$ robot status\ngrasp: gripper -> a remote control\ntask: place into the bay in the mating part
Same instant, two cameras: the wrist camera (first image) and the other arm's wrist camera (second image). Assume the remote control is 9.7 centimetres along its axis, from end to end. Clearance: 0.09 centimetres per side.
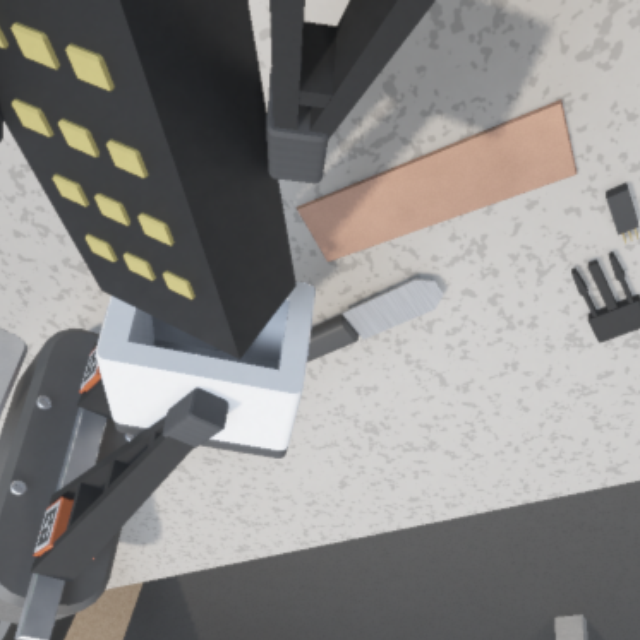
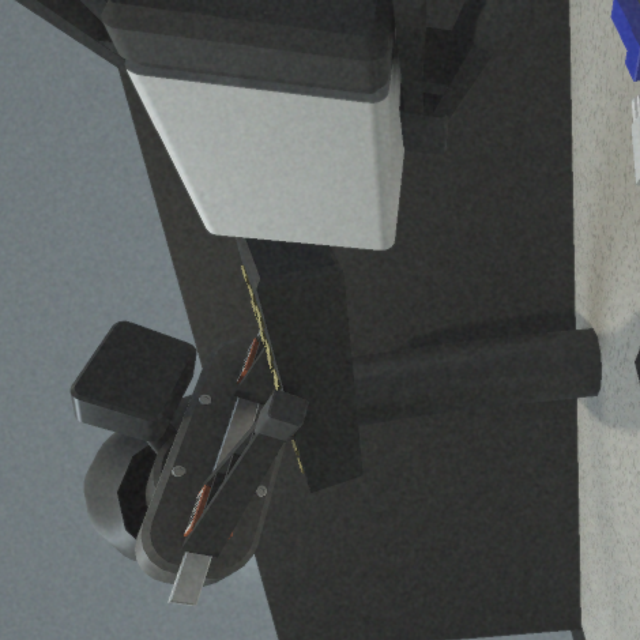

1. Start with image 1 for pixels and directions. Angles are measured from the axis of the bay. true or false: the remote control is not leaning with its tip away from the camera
true
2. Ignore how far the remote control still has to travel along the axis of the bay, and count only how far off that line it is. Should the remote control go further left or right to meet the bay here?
right
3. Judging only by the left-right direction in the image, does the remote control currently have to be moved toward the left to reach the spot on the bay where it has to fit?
No
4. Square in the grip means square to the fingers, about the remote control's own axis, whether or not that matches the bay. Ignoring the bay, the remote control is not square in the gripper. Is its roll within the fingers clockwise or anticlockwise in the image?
Clockwise
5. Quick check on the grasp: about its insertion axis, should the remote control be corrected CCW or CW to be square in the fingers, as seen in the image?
CCW
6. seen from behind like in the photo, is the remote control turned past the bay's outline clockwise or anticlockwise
clockwise
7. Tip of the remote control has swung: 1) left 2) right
2
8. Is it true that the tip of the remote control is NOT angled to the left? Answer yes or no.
yes
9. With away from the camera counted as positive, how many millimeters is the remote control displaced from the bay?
-12.3 mm
